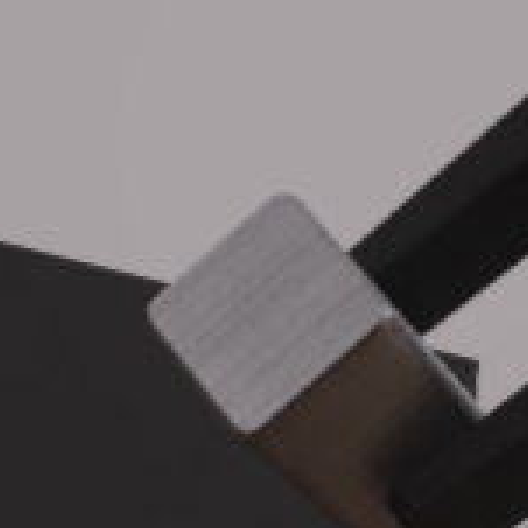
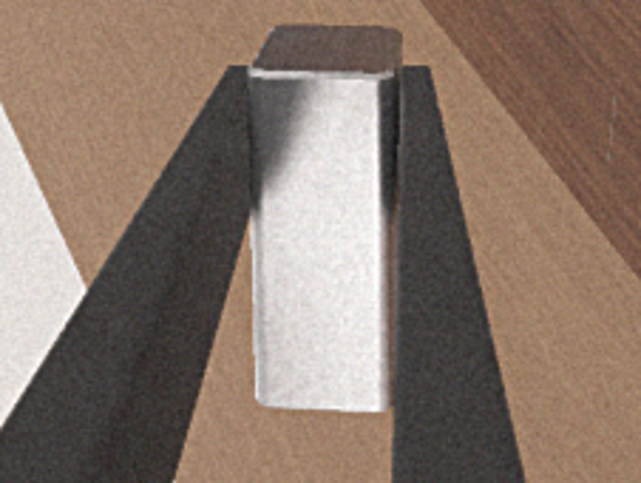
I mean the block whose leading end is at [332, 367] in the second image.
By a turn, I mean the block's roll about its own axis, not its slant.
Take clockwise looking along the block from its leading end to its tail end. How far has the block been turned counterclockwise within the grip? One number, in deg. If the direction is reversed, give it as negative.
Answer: +4.1

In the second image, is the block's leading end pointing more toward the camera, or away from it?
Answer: away

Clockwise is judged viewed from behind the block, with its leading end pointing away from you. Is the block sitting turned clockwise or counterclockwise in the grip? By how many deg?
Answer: clockwise, 4.1 degrees
